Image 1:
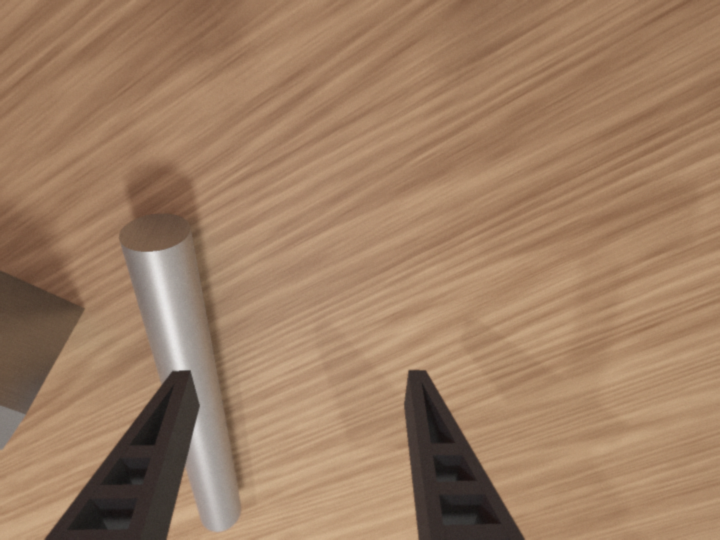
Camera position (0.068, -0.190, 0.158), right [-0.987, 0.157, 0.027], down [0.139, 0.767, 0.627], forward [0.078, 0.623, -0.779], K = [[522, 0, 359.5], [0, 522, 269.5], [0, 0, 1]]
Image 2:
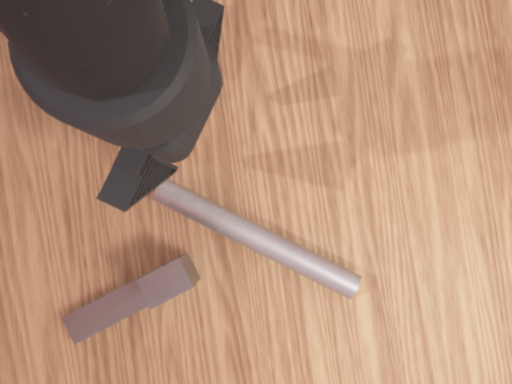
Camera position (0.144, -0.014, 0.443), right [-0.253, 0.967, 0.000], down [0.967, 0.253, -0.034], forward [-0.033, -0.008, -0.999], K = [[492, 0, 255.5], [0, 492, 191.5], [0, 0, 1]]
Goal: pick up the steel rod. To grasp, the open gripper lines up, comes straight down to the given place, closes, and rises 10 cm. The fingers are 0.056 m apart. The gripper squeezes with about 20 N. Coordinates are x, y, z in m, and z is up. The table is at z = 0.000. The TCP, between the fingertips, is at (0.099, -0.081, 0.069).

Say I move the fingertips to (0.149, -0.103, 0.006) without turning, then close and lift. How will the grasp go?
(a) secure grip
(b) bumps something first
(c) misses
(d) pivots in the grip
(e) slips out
d

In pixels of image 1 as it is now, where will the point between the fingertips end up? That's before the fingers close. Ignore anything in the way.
(155, 218)
